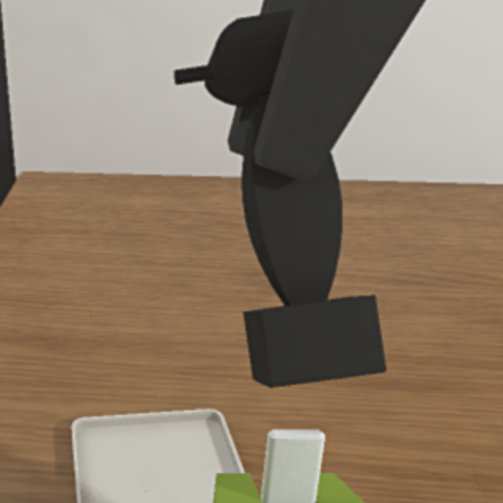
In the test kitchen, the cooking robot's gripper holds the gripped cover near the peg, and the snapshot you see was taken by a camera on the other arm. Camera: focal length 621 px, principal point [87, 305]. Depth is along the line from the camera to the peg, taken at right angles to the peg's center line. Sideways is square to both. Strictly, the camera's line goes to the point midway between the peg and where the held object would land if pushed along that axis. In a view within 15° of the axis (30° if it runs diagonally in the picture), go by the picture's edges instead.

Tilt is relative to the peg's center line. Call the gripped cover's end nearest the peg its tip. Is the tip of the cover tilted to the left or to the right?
The tip is tilted to the right.
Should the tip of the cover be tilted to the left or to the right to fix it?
The tip should be tilted to the left.
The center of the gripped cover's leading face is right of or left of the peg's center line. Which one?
Right
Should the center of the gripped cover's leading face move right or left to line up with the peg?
Left
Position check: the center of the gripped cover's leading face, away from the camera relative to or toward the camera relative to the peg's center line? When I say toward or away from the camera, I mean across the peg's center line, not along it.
Away
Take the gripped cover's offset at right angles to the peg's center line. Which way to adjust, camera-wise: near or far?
Near.
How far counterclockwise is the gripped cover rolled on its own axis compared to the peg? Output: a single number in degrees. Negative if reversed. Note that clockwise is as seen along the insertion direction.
-0.3
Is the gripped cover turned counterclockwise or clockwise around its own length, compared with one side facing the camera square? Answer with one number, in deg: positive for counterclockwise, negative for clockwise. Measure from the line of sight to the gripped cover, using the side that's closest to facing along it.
17.3
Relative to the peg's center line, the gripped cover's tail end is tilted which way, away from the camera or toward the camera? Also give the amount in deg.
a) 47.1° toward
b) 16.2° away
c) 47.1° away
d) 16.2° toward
b
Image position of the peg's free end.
[296, 431]
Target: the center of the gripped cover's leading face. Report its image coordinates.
[316, 376]
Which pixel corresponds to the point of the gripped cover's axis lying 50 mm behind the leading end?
[272, 79]
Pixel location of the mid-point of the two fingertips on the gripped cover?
[263, 164]
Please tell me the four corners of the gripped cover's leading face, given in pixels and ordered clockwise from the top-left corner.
[251, 380], [358, 365], [389, 372], [268, 388]
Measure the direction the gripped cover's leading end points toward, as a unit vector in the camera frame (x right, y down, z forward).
[0.14, 0.99, -0.01]
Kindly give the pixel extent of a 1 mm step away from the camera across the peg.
2.9
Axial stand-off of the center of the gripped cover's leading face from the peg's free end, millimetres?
10 mm
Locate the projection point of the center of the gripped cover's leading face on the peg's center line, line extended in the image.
[303, 379]
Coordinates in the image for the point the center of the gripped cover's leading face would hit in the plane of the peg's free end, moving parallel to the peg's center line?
[309, 429]
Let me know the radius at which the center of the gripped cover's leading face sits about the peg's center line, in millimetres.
3 mm
